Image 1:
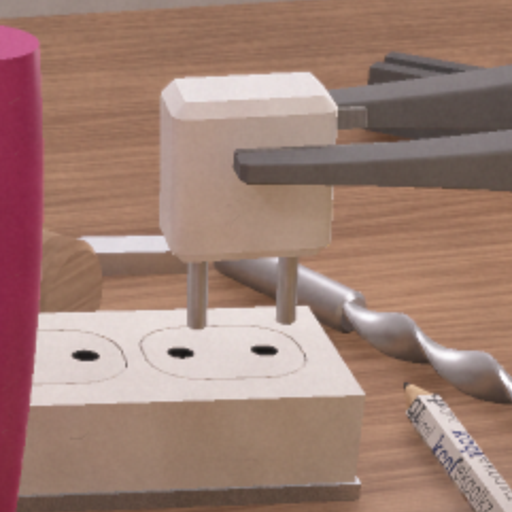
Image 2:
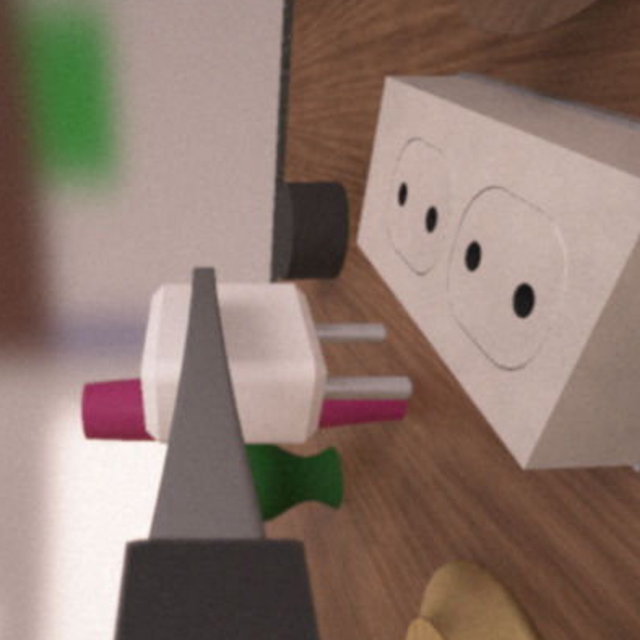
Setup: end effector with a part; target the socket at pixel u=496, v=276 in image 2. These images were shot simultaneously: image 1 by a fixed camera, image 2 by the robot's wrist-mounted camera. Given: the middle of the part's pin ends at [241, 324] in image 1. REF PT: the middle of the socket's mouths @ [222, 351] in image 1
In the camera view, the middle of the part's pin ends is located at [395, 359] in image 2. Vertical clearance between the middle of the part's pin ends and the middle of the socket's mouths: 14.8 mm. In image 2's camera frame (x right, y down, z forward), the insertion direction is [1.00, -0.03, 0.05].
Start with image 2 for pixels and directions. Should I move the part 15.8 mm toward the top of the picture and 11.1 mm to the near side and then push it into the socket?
No. Tilt the part's tail end 3 deg to the near side, pivoting on its tip. Twist it 3 deg counterclockwise, as seen from its tail end. Then make that move, and guide it straight in.
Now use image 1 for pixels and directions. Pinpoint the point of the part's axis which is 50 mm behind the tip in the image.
[248, 94]
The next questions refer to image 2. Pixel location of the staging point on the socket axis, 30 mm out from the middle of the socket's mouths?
[339, 279]
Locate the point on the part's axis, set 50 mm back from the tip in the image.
[157, 359]
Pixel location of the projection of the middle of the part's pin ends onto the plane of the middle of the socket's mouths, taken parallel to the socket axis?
[463, 357]
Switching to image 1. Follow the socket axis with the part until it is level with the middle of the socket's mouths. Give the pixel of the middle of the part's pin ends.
[235, 388]
